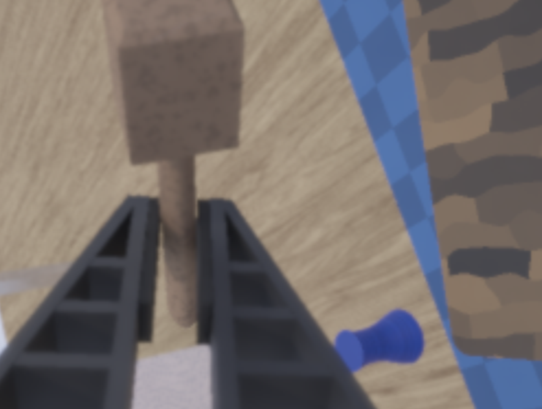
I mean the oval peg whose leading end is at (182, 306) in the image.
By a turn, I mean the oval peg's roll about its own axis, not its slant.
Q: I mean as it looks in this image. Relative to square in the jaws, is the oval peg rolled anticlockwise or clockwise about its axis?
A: Anticlockwise

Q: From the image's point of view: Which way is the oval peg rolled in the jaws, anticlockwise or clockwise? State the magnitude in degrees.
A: Anticlockwise, 14 degrees

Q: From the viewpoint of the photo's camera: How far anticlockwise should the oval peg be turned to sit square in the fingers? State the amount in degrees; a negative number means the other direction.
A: -14

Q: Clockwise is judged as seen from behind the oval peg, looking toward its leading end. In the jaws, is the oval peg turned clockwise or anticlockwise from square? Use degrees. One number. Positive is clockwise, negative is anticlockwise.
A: -14
